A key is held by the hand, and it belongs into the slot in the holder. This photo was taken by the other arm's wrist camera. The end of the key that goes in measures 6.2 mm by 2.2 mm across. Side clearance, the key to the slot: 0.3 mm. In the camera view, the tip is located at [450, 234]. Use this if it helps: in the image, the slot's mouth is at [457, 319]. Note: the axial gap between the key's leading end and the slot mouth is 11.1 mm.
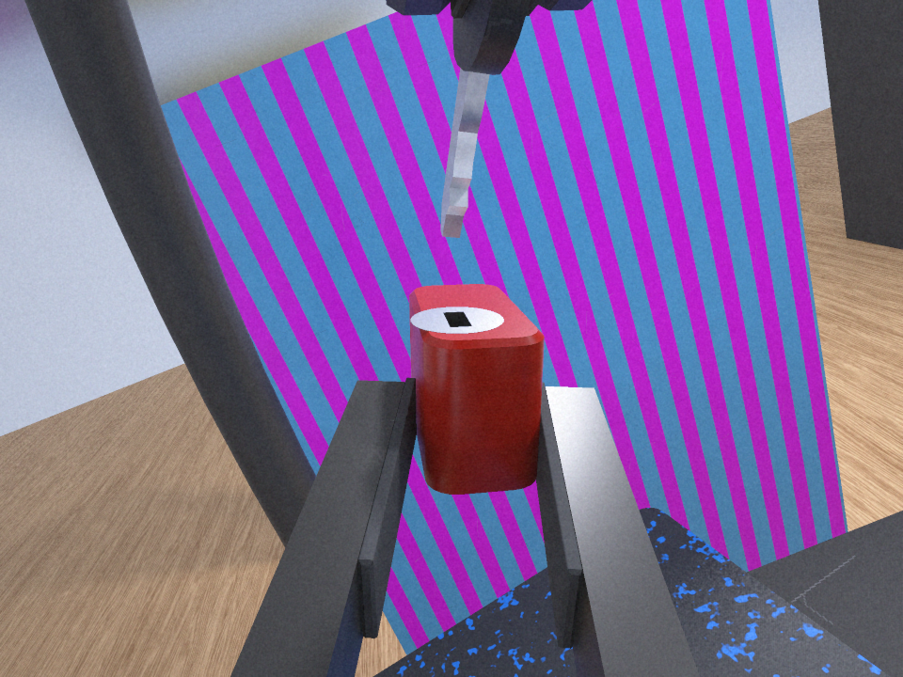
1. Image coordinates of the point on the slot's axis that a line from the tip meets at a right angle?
[457, 234]
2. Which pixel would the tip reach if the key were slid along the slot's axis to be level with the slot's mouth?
[450, 319]
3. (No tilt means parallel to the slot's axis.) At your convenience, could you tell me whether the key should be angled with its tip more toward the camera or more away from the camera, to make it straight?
Toward
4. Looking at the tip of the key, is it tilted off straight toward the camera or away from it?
Away
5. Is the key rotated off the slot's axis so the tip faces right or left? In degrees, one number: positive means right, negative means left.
-8
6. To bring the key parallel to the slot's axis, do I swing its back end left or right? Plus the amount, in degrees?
8° left
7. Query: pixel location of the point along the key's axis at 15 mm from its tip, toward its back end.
[468, 108]
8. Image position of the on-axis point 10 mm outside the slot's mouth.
[457, 243]
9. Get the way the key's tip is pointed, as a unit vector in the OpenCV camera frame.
[-0.14, 0.85, 0.51]
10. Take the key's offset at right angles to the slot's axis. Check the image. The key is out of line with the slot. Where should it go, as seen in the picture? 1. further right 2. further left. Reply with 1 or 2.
1
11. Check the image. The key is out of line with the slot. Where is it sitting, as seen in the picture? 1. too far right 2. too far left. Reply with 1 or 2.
2
